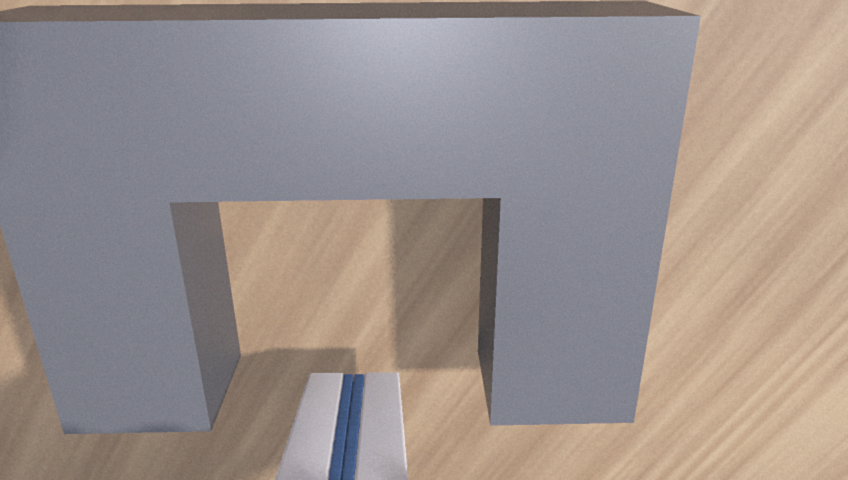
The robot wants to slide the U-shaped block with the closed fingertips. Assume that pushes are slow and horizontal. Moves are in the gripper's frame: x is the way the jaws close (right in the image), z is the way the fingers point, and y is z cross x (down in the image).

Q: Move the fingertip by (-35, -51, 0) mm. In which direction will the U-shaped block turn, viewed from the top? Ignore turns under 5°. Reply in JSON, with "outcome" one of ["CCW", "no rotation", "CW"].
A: {"outcome": "CW"}

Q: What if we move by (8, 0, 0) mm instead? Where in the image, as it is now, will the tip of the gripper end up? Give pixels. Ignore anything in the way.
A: (398, 413)

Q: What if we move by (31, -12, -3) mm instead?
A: (526, 370)
